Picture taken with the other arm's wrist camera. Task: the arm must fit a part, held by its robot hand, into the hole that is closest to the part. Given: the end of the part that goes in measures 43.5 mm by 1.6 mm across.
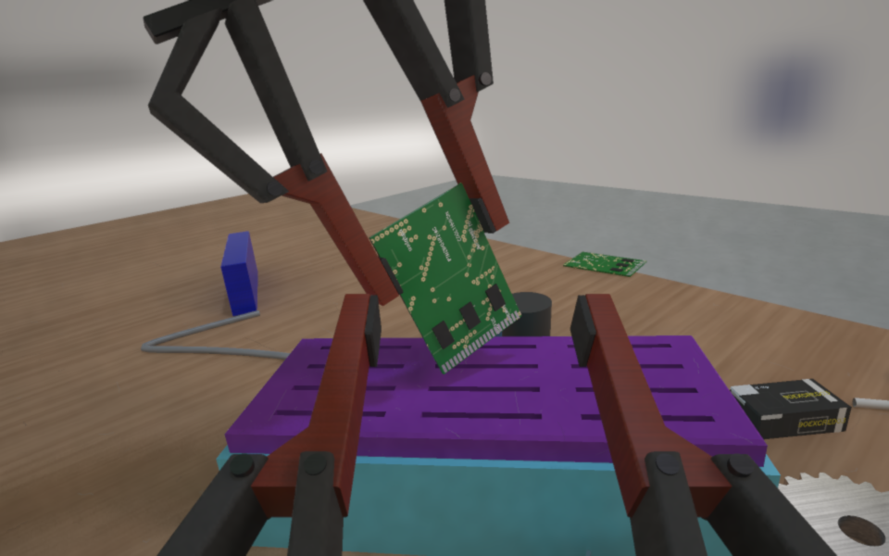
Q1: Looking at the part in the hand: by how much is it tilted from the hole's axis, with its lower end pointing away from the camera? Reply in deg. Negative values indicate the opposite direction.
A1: 2

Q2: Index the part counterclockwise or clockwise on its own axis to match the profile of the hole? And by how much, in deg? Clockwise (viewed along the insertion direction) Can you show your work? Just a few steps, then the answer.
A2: Across its lower end, its midline runs from (443, 374) to (520, 316)
Matched to the hole, that would run from (437, 359) to (531, 328)
So it's rolled about 38° counterclockwise
=> 38° clockwise

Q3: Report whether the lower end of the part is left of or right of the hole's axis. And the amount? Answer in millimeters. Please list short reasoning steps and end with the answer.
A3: Lower end at (483, 344), hole at (485, 366)
Gap along the axis ≈ 12.9 mm
Pushed straight in, it lands at (484, 370)
Its miss has a component of 1.0 px left
Scale that way ≈ 2.3 px/mm
Offset = 1.0 / 2.3 = 0.4 mm
=> 0.4 mm left

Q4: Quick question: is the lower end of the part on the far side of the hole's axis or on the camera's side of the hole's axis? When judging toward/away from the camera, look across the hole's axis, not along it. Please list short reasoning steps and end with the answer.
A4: Lower end at (483, 344), hole at (485, 366)
Gap along the axis ≈ 12.9 mm
Pushed straight in, it lands at (484, 370)
Its miss has a component of 4.4 px towards the camera
Scale that way ≈ 1.21 px/mm
Offset = 4.4 / 1.21 = 3.6 mm
=> Camera's side

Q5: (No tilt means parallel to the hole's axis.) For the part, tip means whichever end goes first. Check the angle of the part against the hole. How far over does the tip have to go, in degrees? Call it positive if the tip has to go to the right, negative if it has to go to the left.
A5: -20°

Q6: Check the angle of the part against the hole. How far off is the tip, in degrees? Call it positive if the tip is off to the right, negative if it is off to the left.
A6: +20°
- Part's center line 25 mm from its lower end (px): (459, 295)
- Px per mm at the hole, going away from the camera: 1.2
